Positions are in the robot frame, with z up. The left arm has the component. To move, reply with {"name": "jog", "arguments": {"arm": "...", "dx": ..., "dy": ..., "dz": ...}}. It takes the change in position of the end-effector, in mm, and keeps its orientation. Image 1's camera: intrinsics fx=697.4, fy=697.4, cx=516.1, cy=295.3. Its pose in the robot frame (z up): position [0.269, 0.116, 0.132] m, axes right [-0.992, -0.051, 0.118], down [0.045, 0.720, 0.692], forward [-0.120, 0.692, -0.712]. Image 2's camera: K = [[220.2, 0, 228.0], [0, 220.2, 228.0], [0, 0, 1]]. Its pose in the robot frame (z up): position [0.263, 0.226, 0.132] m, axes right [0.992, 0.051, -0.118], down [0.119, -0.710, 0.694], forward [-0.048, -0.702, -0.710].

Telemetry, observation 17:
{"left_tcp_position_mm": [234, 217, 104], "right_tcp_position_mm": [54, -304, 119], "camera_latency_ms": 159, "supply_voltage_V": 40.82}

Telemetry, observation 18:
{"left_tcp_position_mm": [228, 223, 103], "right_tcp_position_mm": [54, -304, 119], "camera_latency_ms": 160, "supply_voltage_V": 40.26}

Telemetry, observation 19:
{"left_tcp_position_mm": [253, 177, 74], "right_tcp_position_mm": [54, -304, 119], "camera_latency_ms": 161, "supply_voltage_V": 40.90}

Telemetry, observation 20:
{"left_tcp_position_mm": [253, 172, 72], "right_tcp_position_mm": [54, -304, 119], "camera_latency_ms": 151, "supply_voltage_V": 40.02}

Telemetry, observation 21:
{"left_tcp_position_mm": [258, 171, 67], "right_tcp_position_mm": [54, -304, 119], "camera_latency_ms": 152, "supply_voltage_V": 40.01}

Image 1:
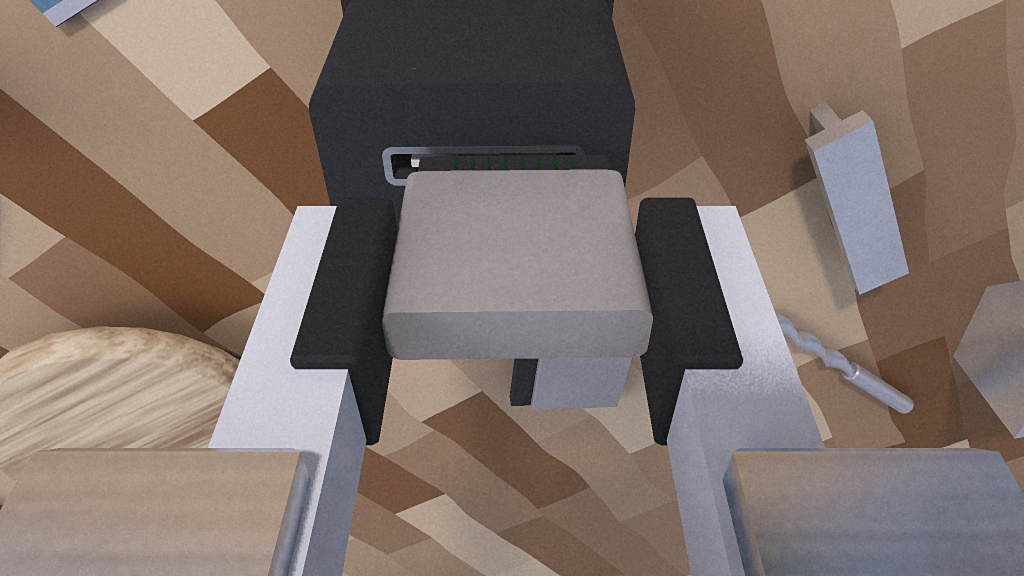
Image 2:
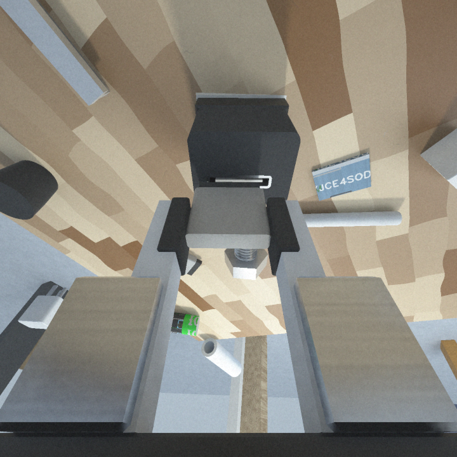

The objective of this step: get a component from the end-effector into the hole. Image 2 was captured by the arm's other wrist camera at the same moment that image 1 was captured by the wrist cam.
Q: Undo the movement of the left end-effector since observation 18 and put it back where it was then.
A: {"name": "jog", "arguments": {"arm": "left", "dx": -30, "dy": 52, "dz": 36}}
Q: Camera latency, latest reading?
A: 152 ms
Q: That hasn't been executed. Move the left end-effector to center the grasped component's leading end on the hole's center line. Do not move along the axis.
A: {"name": "jog", "arguments": {"arm": "left", "dx": 4, "dy": 1, "dz": 0}}
